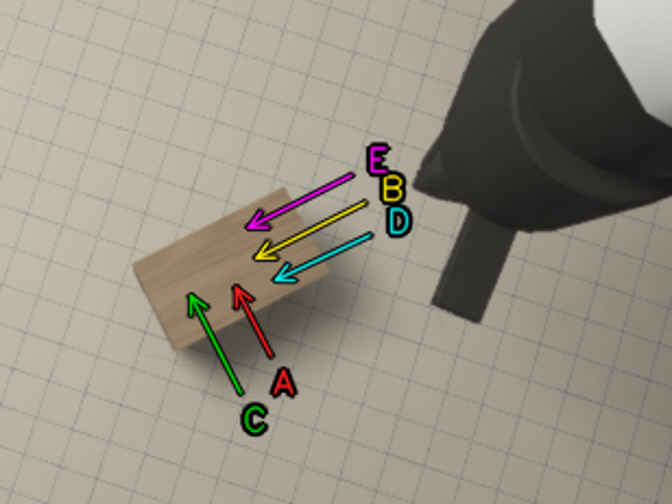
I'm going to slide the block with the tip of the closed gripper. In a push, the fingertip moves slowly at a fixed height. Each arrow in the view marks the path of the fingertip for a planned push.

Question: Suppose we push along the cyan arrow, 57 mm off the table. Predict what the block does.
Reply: It slides, and turns clockwise by about 15° (seen from above).
